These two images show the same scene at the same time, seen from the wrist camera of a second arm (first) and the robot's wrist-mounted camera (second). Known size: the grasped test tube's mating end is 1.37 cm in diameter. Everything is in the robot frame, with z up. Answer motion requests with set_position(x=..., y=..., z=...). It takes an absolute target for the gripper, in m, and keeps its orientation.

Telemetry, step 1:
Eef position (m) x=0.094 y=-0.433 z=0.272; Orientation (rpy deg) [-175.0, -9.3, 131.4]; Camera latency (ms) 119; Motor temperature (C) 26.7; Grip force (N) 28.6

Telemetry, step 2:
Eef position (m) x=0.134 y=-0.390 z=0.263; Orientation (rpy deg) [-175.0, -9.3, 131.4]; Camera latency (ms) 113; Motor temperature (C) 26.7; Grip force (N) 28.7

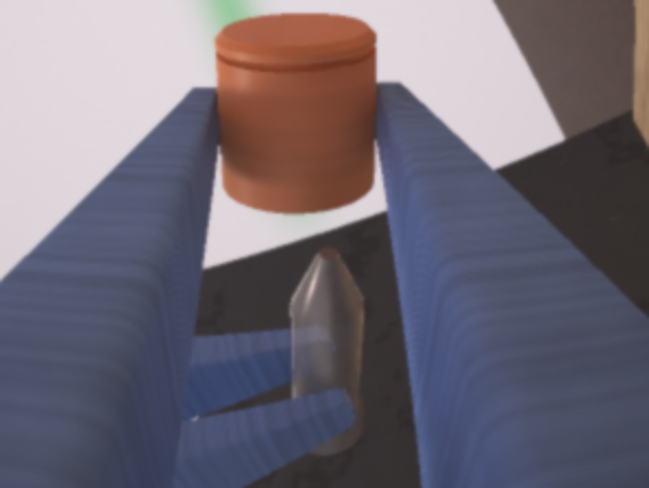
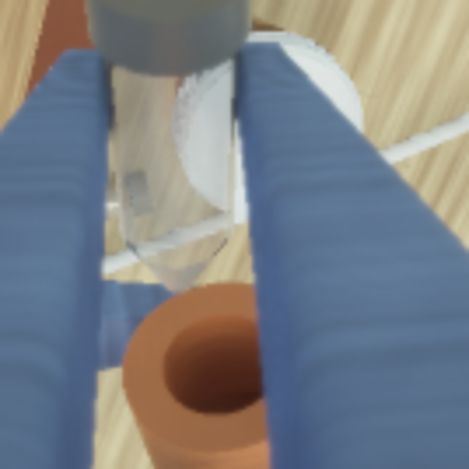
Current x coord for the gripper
0.134

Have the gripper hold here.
set_position(x=0.134, y=-0.390, z=0.263)

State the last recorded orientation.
[-175.0, -9.3, 131.4]
